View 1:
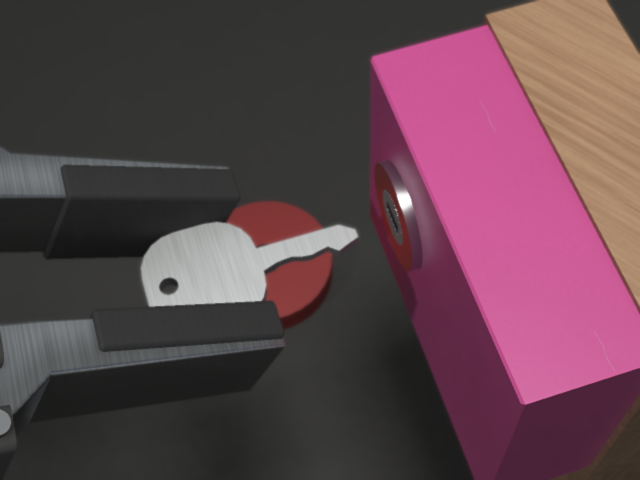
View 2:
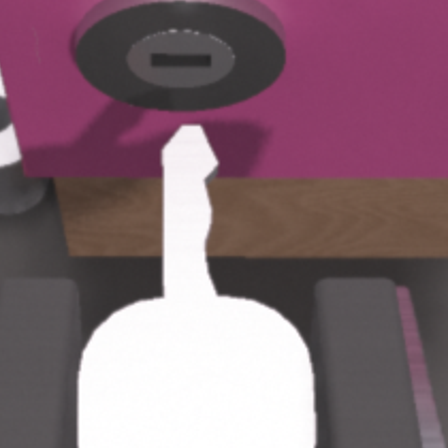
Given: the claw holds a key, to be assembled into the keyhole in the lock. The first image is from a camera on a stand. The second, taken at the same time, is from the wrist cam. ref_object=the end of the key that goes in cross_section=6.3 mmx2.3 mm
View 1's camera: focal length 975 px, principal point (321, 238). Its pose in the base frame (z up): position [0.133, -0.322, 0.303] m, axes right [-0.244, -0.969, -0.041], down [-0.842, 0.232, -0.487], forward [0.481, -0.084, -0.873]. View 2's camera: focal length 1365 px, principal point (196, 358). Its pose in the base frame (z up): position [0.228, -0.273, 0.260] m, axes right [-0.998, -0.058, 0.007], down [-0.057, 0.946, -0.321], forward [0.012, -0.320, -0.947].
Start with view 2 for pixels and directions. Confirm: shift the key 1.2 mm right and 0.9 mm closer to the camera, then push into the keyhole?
Not yet. That move goes the wrong way. Swing the key's back end 2° farther from the camera, pivoting on its leading end. Shift the key 1.2 mm left and 0.9 mm closer to the camera. Then push it straight in.
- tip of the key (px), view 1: (356, 235)
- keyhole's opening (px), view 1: (392, 217)
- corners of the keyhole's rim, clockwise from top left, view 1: (387, 200), (398, 227), (397, 234), (387, 207)
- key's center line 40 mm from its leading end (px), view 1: (174, 288)
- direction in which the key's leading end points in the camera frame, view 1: [0.95, -0.27, 0.16]
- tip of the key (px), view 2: (191, 130)
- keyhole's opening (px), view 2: (180, 60)
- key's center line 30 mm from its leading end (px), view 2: (195, 378)
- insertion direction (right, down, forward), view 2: [0.00, -0.95, 0.32]
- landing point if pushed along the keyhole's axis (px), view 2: (191, 64)
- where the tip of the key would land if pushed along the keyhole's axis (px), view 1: (394, 224)
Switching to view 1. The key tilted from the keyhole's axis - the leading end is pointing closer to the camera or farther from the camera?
farther
